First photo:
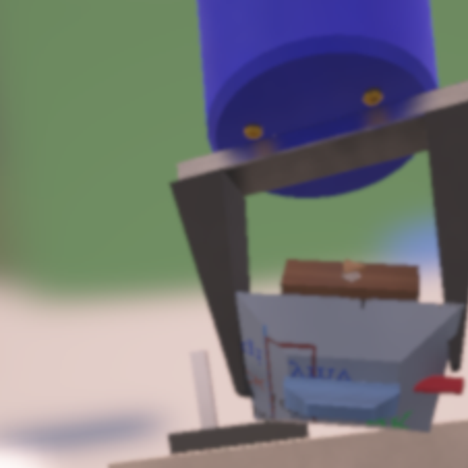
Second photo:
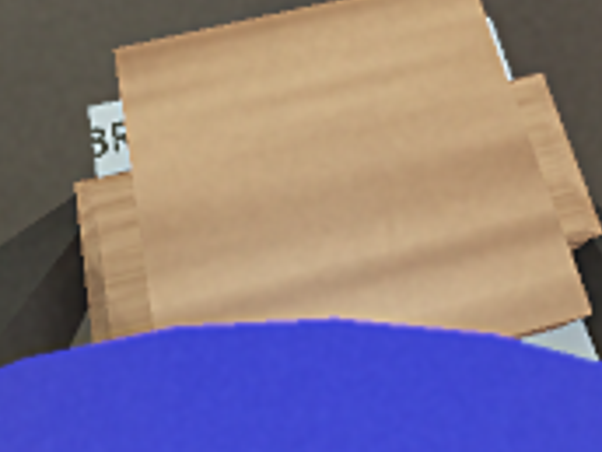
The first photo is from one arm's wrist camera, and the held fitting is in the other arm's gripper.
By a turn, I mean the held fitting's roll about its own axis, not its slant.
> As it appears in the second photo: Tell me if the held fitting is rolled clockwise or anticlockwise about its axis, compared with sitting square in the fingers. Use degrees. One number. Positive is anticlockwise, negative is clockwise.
+15
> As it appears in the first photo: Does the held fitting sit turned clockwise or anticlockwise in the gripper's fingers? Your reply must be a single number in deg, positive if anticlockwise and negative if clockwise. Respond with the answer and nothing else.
-15
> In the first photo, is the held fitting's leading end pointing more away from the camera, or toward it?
toward
